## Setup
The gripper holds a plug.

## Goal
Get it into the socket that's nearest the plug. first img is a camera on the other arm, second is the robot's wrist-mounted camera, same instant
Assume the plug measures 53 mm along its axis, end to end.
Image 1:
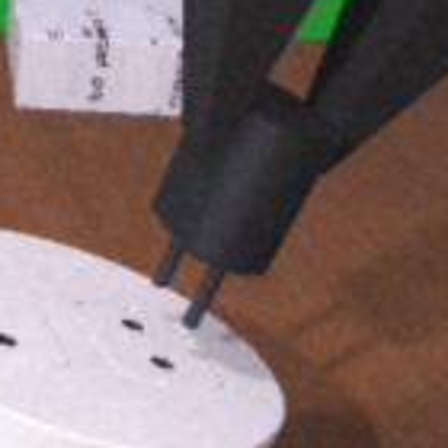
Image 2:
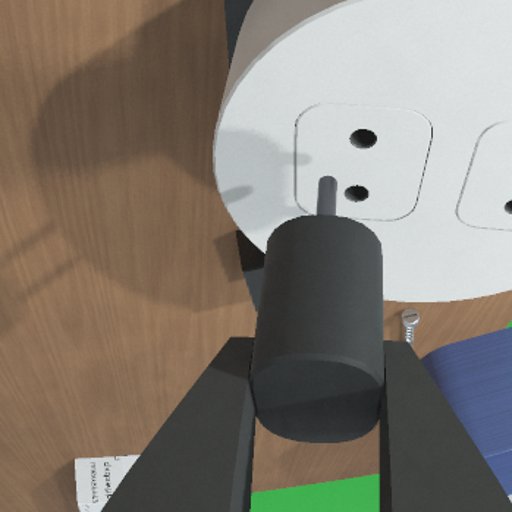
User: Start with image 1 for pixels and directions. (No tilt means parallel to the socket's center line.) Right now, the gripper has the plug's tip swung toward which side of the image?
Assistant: Left
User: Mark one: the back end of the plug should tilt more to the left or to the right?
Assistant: left
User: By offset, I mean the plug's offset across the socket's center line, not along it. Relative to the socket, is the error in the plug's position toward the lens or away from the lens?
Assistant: Away from the lens
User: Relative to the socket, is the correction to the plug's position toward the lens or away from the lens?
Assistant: Toward the lens
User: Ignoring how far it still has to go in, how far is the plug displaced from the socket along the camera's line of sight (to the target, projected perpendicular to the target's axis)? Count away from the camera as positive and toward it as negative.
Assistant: +10 mm
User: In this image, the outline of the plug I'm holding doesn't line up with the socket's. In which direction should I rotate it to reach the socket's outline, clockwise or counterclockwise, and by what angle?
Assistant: Clockwise, 2°.
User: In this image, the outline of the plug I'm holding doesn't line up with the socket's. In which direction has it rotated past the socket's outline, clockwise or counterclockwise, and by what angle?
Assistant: Counterclockwise, 2°.
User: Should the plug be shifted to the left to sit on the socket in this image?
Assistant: Yes
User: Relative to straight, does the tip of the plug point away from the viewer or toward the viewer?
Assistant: away
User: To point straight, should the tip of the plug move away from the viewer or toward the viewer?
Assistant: toward
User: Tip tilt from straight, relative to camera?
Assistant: 3° away from the camera.
